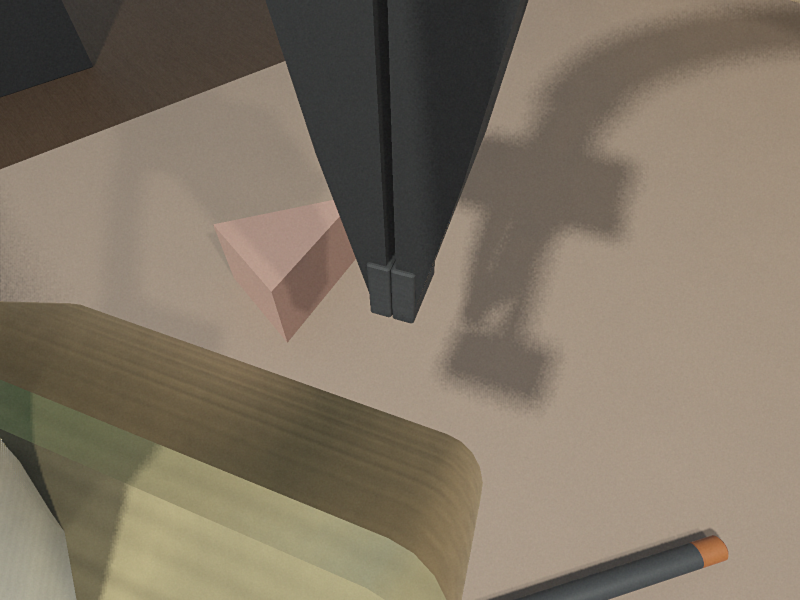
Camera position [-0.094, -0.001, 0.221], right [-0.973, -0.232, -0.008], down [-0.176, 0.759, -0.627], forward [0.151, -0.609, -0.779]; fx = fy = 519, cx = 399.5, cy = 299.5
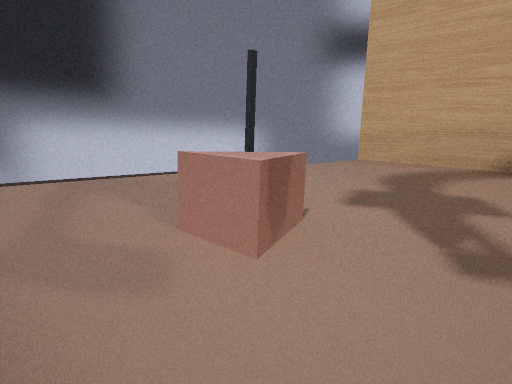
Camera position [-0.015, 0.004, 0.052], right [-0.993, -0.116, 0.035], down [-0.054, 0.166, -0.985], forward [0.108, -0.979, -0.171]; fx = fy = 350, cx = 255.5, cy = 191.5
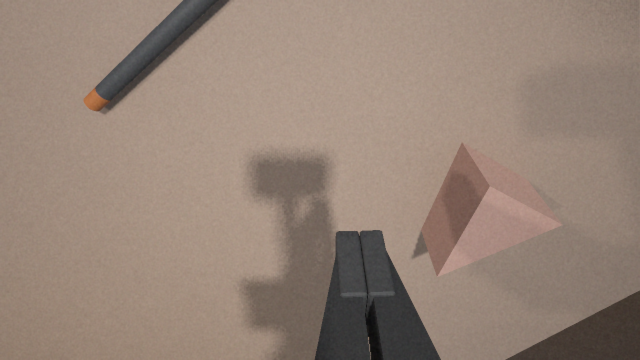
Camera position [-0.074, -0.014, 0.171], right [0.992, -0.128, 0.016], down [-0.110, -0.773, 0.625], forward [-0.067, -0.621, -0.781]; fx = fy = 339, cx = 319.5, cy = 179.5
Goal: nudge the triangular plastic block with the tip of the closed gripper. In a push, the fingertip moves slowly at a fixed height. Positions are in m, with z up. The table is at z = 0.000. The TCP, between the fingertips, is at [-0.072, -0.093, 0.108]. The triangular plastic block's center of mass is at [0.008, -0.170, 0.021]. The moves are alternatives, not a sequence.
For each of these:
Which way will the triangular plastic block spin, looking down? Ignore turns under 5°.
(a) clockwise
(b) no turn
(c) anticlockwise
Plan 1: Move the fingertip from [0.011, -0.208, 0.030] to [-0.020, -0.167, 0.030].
a
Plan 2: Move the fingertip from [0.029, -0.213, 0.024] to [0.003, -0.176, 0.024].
a
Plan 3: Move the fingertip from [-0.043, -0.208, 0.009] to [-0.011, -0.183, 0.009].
c
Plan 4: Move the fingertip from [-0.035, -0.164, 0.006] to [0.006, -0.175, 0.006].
c
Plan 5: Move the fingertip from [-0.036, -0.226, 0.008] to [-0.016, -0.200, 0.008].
b
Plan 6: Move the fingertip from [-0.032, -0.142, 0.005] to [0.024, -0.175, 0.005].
a
